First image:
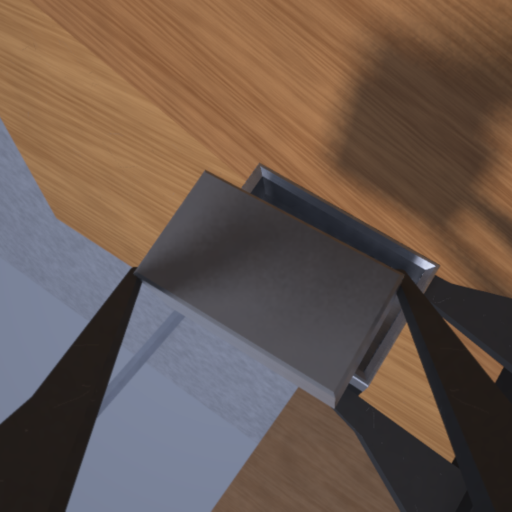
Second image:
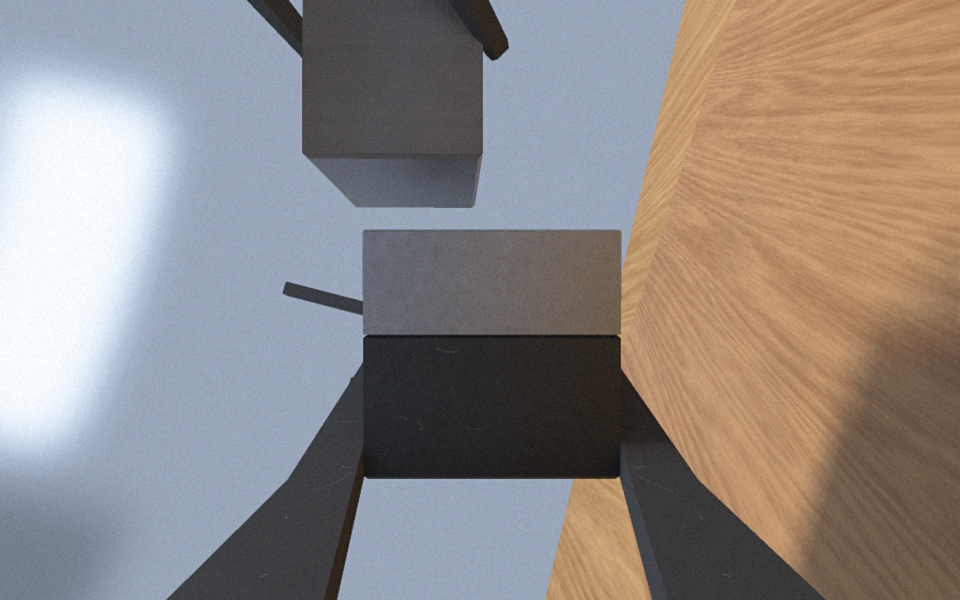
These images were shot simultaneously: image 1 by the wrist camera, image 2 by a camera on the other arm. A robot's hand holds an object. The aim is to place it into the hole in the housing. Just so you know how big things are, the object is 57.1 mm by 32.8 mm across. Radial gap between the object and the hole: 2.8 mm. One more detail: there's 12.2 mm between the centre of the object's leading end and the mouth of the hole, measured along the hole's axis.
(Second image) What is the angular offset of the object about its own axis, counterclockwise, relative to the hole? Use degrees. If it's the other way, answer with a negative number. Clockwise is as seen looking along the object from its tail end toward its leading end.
2
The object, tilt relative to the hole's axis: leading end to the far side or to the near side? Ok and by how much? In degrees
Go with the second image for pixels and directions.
3° to the near side
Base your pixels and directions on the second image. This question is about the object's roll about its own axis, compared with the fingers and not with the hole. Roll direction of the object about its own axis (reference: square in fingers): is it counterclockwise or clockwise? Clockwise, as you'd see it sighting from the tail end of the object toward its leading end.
clockwise
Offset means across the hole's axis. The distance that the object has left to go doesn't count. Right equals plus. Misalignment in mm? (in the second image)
-18.9 mm
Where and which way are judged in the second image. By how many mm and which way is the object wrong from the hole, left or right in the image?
18.9 mm left
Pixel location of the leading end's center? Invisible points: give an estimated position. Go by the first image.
[276, 307]
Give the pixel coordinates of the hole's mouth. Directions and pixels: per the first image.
[309, 266]
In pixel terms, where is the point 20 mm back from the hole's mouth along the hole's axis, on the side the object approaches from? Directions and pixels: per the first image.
[310, 246]
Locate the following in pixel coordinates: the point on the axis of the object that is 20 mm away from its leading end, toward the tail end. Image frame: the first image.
[270, 289]
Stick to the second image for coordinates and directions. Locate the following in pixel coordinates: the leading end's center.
[405, 187]
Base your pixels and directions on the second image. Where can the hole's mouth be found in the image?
[489, 242]
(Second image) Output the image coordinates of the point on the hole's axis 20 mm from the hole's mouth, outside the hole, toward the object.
[489, 153]
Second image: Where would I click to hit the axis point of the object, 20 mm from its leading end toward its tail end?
[405, 100]
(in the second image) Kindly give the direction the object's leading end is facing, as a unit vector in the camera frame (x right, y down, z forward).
[0.00, 1.00, -0.02]
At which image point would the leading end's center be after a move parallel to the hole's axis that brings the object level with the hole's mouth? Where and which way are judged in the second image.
[405, 241]
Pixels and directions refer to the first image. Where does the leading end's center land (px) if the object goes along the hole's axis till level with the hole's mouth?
[278, 315]
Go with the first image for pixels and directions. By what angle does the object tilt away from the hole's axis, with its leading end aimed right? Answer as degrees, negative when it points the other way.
2
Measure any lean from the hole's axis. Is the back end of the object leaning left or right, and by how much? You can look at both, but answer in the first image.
Left, 2°
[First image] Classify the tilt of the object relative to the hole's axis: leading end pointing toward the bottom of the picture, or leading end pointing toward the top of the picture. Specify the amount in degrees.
1° down
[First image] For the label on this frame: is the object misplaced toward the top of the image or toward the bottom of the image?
Bottom
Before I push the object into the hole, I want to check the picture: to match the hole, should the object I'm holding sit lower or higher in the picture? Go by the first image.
higher
